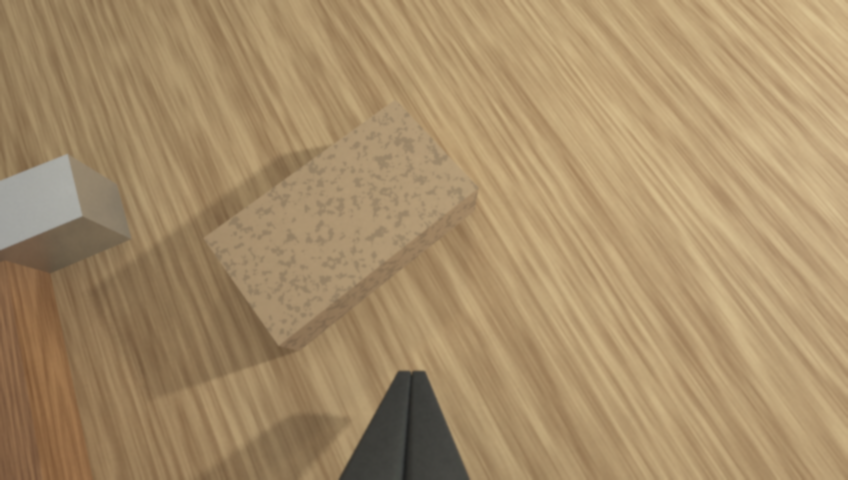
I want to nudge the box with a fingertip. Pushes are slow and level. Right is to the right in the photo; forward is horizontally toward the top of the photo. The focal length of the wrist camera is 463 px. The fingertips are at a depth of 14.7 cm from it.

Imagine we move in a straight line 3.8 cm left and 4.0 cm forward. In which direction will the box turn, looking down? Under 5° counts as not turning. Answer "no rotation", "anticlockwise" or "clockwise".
clockwise

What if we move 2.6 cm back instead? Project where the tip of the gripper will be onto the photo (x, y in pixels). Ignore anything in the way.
(411, 468)

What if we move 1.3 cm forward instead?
(412, 338)
